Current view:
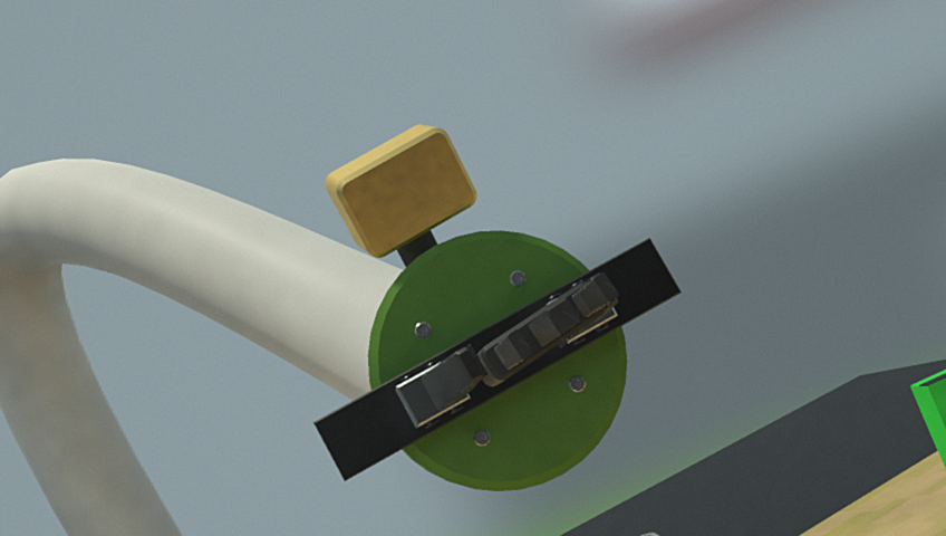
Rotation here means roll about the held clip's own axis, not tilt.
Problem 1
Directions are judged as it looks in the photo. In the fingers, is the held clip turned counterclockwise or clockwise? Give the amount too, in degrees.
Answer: 5° counterclockwise
